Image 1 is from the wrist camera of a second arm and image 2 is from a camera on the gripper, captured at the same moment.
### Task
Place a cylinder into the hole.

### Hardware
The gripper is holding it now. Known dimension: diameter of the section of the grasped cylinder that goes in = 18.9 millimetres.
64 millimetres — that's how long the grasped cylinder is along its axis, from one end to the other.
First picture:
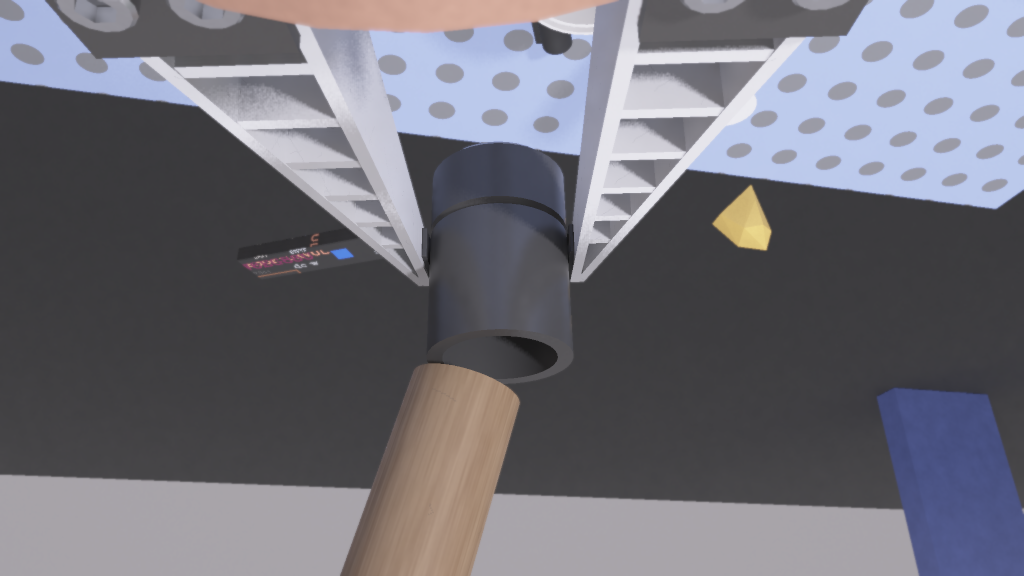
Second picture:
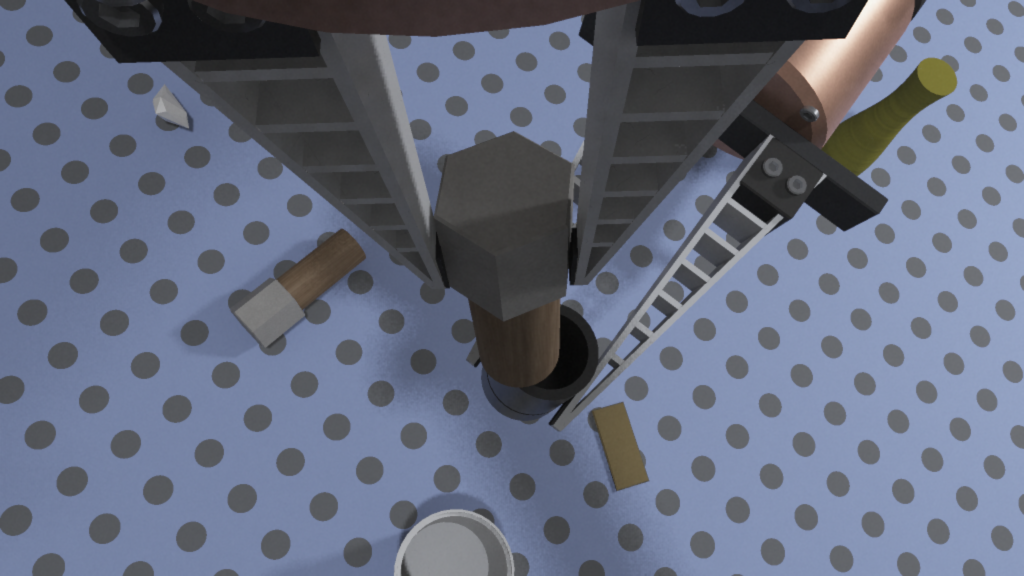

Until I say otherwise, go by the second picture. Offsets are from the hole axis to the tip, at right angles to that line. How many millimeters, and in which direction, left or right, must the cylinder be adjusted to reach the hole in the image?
8 mm, right

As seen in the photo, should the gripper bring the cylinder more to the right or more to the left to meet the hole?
It should bring it more to the right.

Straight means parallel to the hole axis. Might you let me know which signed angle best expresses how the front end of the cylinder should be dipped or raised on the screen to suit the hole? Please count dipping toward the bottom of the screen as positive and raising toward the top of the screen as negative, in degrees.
-11.0°

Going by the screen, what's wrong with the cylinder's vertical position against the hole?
It's low

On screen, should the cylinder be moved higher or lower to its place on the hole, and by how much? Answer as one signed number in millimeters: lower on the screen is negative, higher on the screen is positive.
+1 mm

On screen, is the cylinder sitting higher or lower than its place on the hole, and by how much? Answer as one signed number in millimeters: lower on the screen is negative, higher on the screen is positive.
-1 mm

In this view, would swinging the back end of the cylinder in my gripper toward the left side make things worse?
Yes
